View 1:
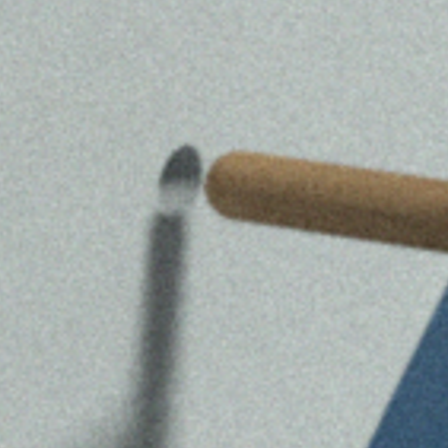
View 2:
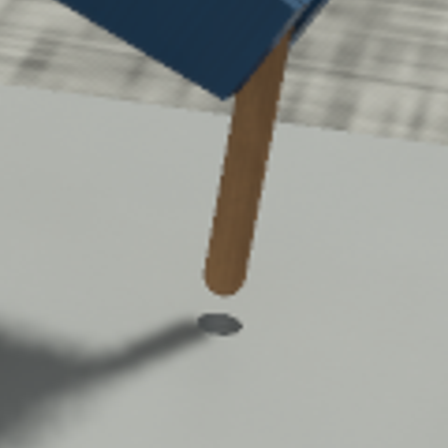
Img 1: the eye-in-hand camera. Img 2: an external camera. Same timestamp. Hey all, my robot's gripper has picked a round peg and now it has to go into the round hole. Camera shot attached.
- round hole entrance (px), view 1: [180, 182]
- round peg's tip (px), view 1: [211, 181]
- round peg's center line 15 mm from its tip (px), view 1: [429, 214]
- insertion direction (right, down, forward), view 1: [-0.89, -0.17, 0.42]
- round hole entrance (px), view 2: [218, 324]
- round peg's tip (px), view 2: [221, 293]
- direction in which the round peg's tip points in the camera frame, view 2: [-0.09, 0.90, 0.42]
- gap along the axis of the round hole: 0.003 m
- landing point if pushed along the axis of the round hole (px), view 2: [218, 318]
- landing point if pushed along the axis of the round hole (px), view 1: [172, 171]
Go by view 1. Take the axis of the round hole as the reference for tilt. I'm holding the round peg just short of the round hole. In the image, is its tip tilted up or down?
Down
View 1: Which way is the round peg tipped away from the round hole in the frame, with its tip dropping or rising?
dropping
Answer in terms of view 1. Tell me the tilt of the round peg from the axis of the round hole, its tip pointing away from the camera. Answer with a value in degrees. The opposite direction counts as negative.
3
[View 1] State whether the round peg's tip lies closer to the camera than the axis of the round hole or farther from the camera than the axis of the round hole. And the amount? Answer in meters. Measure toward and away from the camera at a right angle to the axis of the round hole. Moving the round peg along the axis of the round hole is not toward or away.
closer, 0.001 m
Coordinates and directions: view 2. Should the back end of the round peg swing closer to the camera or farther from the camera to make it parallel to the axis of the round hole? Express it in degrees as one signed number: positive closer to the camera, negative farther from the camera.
5
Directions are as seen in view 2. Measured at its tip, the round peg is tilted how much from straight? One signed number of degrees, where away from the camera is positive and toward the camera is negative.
-5°
